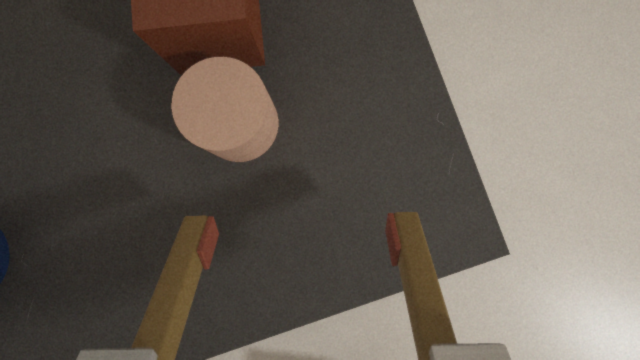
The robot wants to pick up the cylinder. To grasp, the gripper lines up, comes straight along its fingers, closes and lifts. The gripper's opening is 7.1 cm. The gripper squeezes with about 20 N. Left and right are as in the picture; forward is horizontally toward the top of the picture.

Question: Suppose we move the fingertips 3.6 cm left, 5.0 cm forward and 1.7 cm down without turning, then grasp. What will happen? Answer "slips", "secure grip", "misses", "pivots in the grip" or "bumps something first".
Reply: secure grip
